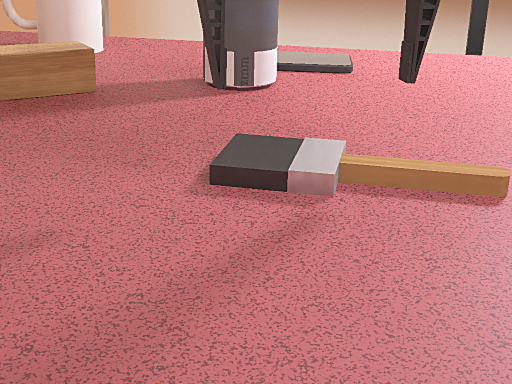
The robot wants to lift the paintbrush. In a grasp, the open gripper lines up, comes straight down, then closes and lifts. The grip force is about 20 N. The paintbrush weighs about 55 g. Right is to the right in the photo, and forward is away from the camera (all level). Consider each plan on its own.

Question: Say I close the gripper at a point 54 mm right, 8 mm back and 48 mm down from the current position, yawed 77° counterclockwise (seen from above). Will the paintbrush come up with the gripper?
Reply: Yes

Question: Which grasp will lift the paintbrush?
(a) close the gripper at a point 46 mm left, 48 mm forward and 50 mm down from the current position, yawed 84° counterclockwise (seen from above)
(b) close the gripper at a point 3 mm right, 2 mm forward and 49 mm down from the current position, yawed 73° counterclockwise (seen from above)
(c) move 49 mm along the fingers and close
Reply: (b)

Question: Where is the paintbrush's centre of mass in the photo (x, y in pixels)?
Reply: (325, 165)

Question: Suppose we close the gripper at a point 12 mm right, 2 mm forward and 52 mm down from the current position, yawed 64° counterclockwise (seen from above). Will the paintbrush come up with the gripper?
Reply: Yes.

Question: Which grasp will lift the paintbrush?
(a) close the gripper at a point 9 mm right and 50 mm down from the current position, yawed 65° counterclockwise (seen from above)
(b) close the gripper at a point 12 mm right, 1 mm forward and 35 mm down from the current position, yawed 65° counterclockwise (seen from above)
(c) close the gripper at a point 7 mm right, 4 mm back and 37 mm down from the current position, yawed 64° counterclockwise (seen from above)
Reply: (a)

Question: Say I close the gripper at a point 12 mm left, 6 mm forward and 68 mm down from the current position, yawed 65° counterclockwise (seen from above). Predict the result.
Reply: A finger hits the table on the way in.
